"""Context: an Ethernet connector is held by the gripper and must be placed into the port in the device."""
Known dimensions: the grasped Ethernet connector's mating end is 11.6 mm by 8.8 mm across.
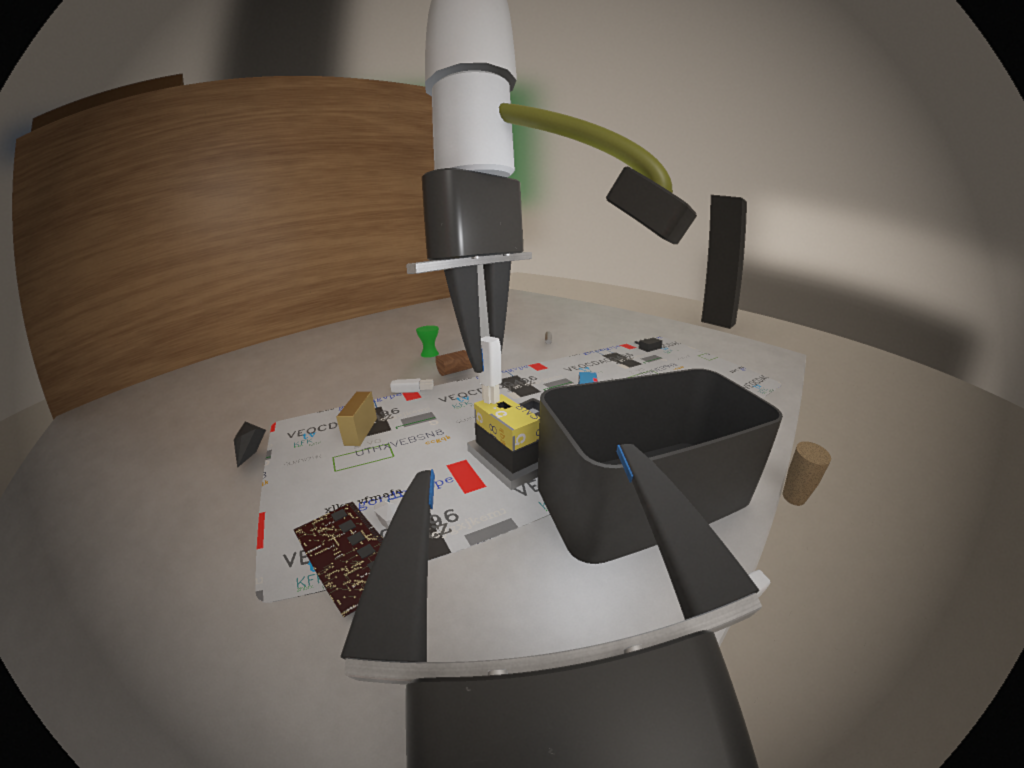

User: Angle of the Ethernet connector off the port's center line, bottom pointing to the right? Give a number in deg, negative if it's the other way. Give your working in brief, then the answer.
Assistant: Bottom at (490, 400)
30 mm back along its center line: (489, 364)
If it were straight, that would be at (489, 364)
The difference has a component of 0.1 px to the right
At about 1.36 px/mm, that's 0.1 / 1.36 = 0.1 mm
Its top leans asin(0.1 / 30) = 0° that way
Answer: 0
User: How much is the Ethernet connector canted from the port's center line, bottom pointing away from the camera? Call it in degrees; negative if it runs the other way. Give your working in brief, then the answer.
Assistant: If it were straight, the Ethernet connector would be seen about 63° from end-on
It's seen about 63° from end-on
Its top leans 63 - 63 = 0°
Answer: 0
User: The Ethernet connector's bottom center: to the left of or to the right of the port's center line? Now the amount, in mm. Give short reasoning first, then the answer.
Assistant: Bottom at (490, 400), port at (504, 405)
Gap along the axis ≈ 3.6 mm
Pushed straight in, it lands at (491, 404)
Its miss has a component of 13.0 px to the left
Scale that way ≈ 1.3 px/mm
Offset = 13.0 / 1.3 = 10.0 mm
Answer: Left, 10.0 mm
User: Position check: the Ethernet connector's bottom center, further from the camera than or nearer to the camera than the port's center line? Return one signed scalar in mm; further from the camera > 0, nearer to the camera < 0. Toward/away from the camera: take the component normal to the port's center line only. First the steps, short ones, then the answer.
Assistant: Bottom at (490, 400), port at (504, 405)
Gap along the axis ≈ 3.6 mm
Pushed straight in, it lands at (491, 404)
Its miss has a component of 0.9 px further from the camera
Scale that way ≈ 0.61 px/mm
Offset = 0.9 / 0.61 = 1.5 mm
Answer: 1.5
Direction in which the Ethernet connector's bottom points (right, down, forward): [0.01, 0.92, 0.40]
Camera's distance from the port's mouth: 27.9 cm
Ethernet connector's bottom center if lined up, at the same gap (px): (504, 401)
